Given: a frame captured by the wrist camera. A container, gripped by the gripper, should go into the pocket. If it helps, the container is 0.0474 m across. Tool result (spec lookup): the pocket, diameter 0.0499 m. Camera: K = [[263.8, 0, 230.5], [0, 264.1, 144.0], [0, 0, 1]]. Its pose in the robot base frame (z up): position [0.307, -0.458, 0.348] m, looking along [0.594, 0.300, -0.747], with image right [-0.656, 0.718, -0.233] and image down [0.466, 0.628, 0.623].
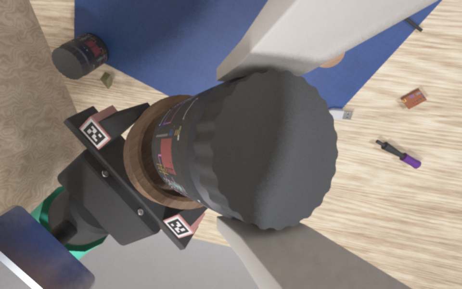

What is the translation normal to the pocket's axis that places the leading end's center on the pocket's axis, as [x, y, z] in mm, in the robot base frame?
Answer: [0.1, 0.0, 0.2]
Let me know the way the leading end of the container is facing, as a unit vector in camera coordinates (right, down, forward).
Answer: [-0.48, 0.00, 0.88]
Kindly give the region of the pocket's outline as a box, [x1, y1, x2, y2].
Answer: [141, 105, 230, 197]
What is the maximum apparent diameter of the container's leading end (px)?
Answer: 88 px
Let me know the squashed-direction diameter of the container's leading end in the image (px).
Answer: 82 px
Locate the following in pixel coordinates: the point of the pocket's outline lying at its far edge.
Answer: (228, 138)
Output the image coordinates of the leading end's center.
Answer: (199, 147)
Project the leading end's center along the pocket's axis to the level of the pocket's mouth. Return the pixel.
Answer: (190, 150)
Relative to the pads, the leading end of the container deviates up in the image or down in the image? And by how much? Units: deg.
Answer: 0 deg
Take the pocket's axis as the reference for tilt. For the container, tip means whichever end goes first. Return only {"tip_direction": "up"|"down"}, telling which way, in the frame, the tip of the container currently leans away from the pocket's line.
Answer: {"tip_direction": "up"}
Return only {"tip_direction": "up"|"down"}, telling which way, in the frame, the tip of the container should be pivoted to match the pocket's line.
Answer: {"tip_direction": "down"}
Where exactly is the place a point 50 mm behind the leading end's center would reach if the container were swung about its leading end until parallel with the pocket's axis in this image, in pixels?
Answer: (256, 130)
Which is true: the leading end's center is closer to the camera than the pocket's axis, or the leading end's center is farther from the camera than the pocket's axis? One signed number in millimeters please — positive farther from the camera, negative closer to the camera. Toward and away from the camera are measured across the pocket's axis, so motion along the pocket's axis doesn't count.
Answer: 0
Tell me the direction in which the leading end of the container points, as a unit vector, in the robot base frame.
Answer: [0.84, -0.08, -0.54]
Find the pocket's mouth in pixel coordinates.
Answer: (189, 150)
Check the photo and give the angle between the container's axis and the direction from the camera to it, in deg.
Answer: 22 deg
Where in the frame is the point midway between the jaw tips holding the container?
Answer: (246, 148)
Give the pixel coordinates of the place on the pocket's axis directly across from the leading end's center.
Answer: (199, 147)
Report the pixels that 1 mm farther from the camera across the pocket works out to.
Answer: 1.8
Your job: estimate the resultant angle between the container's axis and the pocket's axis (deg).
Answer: 7 deg
